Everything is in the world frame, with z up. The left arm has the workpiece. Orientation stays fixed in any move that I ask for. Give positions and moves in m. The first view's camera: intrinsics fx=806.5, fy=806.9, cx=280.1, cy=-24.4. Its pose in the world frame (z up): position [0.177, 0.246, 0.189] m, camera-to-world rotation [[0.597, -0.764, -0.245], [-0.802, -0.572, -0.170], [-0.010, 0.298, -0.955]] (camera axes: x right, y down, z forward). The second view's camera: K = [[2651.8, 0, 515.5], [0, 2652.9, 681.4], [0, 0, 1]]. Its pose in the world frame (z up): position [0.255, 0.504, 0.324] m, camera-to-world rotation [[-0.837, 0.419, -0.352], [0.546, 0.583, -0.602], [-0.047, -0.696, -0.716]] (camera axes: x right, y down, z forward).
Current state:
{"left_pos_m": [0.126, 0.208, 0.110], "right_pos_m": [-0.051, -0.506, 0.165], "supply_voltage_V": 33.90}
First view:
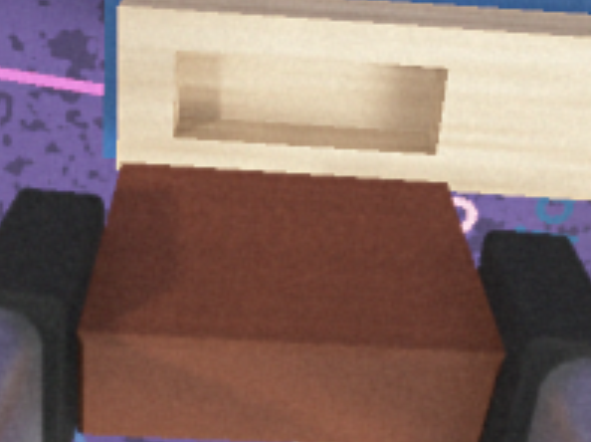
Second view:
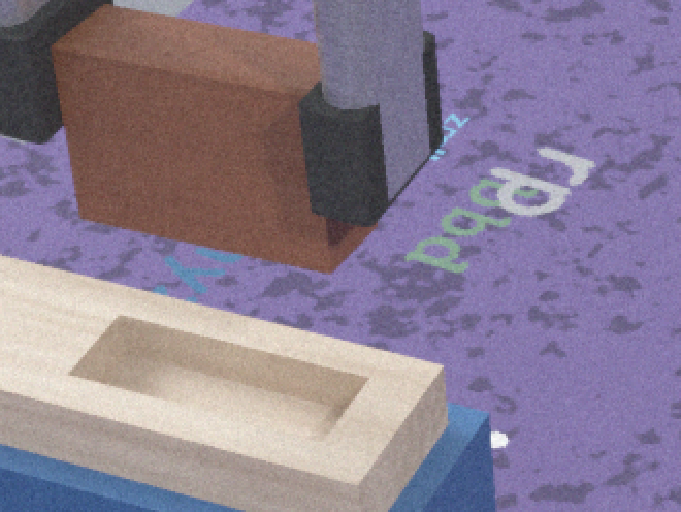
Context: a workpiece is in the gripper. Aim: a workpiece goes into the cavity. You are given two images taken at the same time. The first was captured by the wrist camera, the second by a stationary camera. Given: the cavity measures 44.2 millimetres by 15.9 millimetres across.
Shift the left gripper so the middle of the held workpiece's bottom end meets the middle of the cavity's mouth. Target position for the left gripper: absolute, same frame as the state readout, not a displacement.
[0.131, 0.206, 0.083]

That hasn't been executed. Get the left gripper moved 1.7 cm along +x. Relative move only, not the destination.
[0.017, 0.000, 0.000]
